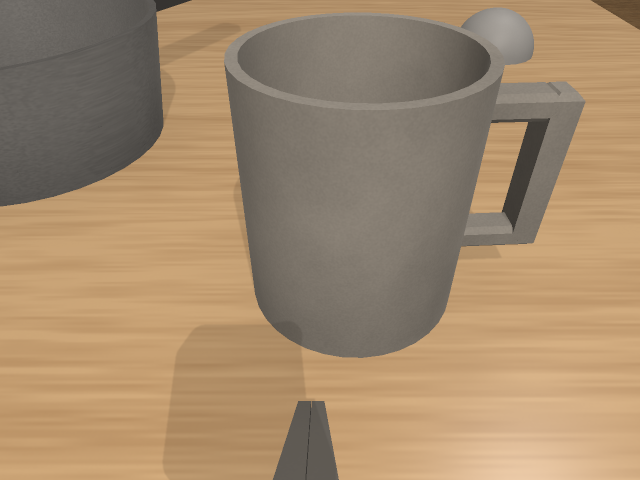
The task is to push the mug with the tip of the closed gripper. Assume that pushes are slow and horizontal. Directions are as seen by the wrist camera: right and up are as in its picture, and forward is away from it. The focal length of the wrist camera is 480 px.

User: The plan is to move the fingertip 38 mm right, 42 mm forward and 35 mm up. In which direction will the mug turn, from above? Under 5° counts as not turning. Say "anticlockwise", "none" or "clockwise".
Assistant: anticlockwise

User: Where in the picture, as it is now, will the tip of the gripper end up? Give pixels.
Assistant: [418, 276]

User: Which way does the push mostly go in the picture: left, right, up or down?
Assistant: up

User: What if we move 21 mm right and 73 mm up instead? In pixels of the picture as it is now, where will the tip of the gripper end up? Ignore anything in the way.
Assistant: [386, 150]

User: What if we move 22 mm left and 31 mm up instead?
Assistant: [230, 302]
